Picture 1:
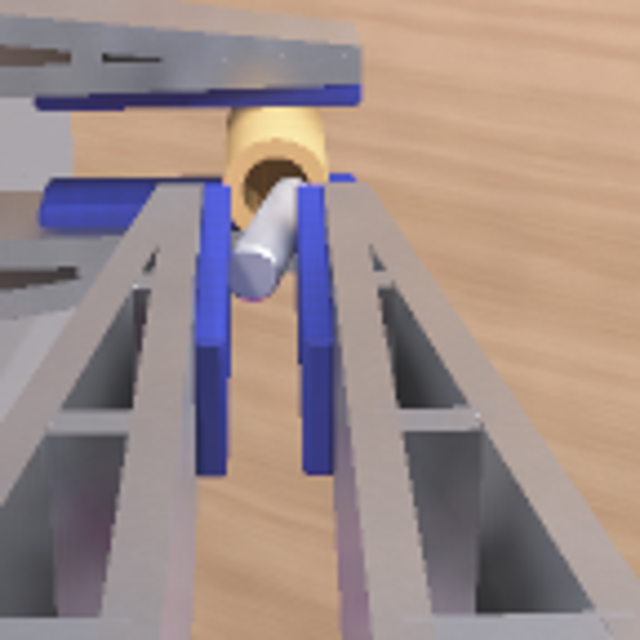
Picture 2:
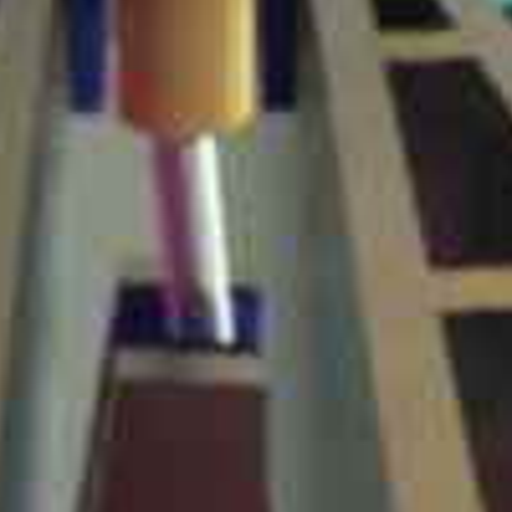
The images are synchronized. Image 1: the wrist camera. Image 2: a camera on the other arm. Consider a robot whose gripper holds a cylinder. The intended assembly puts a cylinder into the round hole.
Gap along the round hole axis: 2.9 mm
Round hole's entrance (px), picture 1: [276, 190]
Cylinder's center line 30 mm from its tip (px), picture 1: [251, 273]
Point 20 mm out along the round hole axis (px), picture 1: [277, 251]
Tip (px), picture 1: [292, 202]
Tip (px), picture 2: [178, 131]
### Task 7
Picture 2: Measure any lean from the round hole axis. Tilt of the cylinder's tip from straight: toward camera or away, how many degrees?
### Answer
Away, 8°
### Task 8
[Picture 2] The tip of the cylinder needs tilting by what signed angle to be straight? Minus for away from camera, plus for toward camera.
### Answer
+8°
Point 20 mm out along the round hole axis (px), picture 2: [187, 323]
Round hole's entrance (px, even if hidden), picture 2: [183, 108]
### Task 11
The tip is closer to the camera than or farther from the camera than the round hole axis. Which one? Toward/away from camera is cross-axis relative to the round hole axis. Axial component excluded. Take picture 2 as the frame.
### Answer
Farther
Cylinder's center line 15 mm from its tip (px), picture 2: [196, 302]
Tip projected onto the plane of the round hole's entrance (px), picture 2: [178, 99]
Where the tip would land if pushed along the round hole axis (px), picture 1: [292, 193]
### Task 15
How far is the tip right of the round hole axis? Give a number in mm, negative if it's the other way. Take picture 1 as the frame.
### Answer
+1.6
